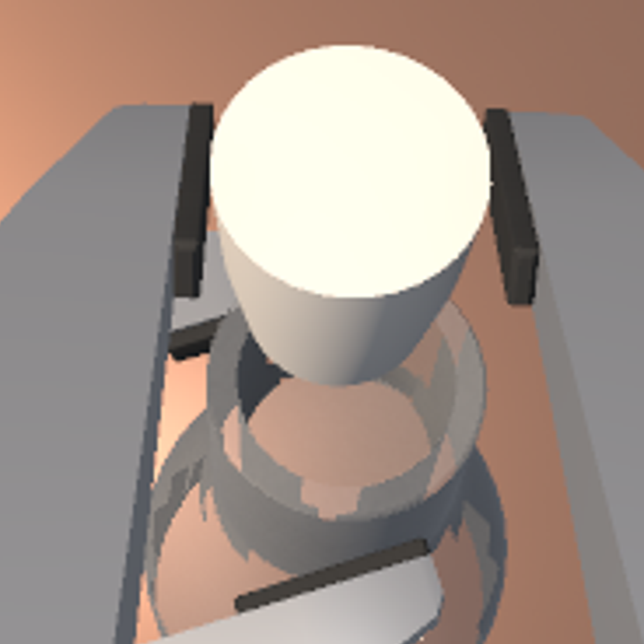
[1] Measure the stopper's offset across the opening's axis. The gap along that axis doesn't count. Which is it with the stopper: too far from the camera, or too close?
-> Too far from the camera, 3.3 mm.

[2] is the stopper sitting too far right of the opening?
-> no
